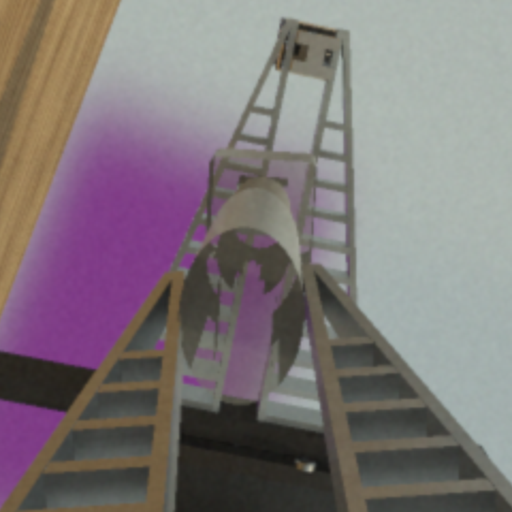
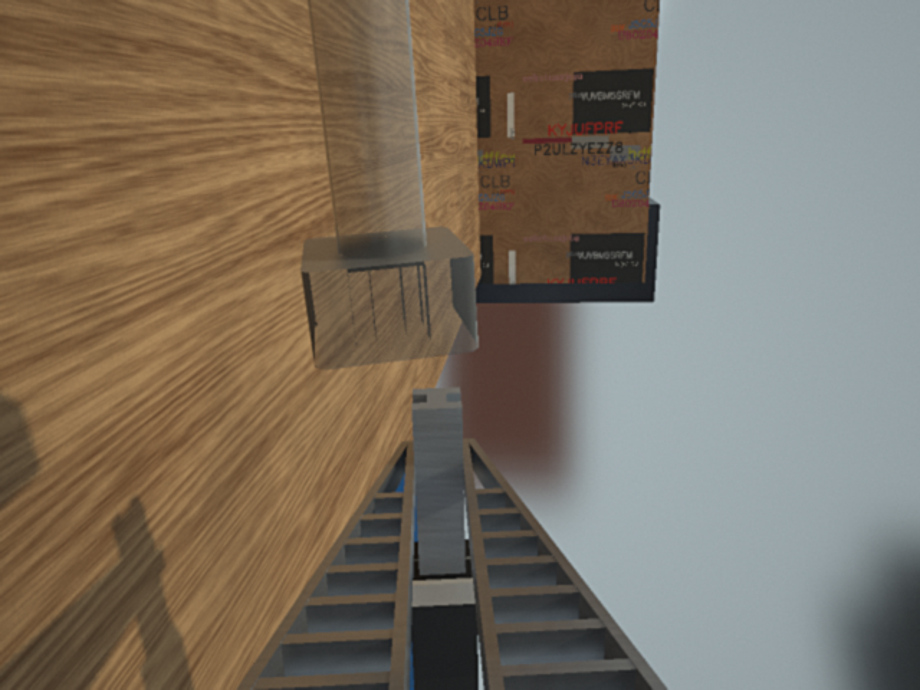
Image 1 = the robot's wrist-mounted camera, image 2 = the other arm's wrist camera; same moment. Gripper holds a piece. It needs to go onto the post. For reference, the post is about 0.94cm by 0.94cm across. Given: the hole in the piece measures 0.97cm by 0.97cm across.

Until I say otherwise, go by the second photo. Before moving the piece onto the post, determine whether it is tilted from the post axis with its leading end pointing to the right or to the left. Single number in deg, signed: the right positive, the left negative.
+2
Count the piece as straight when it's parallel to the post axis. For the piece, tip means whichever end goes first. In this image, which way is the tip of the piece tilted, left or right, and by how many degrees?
Right, 2 degrees
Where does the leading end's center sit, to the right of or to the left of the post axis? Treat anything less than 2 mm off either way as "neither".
Left
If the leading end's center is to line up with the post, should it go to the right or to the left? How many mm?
Right, 6.8 mm
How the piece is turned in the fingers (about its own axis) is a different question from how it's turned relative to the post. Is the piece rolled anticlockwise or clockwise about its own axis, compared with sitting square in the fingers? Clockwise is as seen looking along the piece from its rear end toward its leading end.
Clockwise
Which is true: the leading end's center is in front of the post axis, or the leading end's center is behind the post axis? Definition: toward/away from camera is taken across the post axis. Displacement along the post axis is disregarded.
In front
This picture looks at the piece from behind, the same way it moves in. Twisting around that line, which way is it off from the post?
Counterclockwise.
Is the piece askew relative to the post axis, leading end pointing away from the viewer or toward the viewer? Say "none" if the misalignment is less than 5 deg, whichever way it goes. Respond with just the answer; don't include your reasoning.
none
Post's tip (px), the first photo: (315, 55)
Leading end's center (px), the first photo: (262, 200)
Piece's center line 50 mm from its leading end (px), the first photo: (251, 263)
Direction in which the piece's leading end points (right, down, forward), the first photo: [0.02, -0.09, 1.00]
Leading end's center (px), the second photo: (391, 334)
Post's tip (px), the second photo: (436, 398)
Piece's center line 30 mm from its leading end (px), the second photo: (368, 100)
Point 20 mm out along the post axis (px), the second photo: (433, 297)
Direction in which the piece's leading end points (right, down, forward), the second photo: [0.05, 0.93, 0.36]
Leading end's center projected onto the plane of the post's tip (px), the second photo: (399, 484)
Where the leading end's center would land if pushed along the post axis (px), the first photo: (262, 180)
